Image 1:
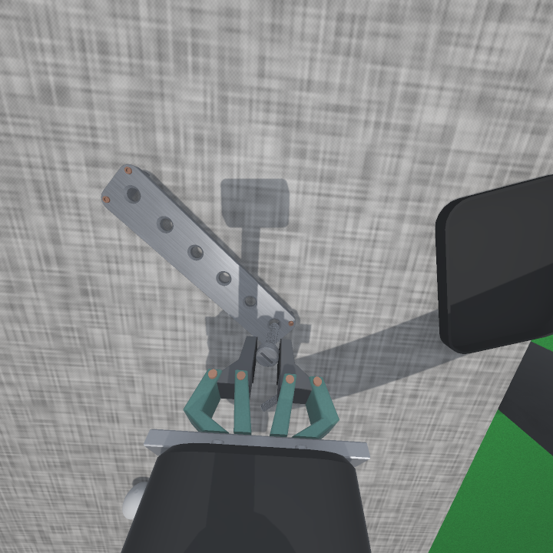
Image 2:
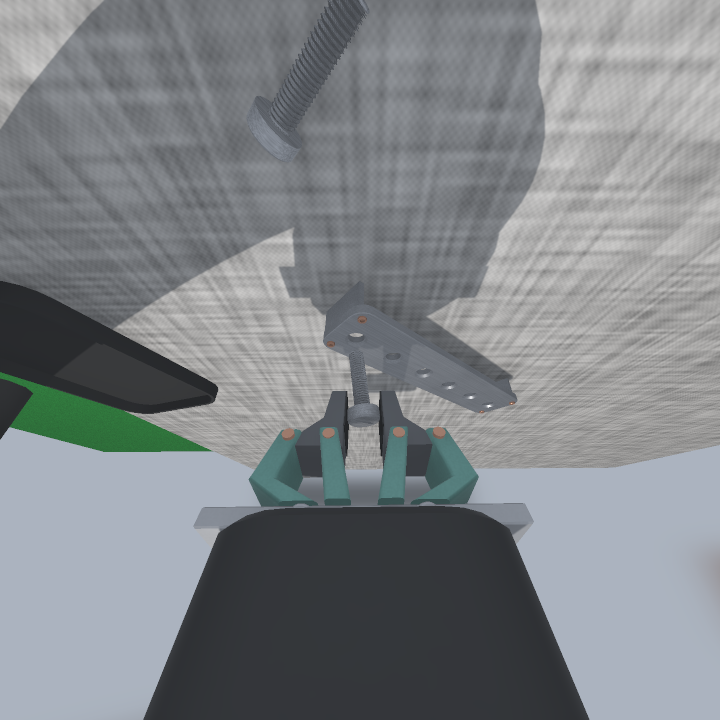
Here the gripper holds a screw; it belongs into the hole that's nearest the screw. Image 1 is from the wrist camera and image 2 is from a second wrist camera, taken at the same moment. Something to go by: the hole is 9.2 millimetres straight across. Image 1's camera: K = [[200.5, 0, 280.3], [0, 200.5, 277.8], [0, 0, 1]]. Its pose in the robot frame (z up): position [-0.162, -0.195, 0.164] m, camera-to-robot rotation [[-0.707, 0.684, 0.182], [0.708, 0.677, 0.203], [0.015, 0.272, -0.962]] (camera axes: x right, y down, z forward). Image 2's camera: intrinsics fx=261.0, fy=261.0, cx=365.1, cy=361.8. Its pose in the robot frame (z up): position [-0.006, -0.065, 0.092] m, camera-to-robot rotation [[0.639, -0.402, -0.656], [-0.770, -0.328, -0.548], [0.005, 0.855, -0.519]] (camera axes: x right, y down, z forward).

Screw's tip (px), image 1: (274, 326)
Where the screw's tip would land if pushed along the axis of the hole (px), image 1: (274, 322)
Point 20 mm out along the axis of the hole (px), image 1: (274, 337)
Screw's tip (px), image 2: (356, 354)
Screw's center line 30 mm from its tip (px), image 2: (362, 405)

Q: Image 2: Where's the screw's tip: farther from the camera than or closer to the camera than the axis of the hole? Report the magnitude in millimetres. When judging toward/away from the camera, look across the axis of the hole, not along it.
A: Farther, 2.4 mm
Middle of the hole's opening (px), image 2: (356, 340)
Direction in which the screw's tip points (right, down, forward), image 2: [-0.12, -0.83, 0.54]

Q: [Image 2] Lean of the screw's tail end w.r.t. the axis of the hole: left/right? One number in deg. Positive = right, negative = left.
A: +7

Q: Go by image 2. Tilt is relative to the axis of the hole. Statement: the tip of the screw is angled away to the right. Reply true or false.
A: false
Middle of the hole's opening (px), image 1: (274, 324)
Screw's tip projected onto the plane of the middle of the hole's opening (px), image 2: (356, 342)
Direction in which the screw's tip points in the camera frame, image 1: [0.10, -0.29, 0.95]
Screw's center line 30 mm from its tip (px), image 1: (268, 349)

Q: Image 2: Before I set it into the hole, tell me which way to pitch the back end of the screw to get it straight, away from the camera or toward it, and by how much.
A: Away from the camera by 2°

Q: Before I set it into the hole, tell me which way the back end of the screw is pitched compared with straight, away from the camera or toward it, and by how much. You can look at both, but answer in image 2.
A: Toward the camera by 2°
